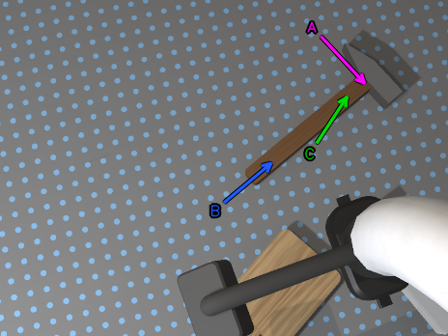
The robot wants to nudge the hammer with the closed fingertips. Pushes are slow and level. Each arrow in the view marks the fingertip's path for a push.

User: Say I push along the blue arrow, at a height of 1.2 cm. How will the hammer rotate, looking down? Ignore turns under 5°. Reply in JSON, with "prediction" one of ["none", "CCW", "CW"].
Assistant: {"prediction": "none"}
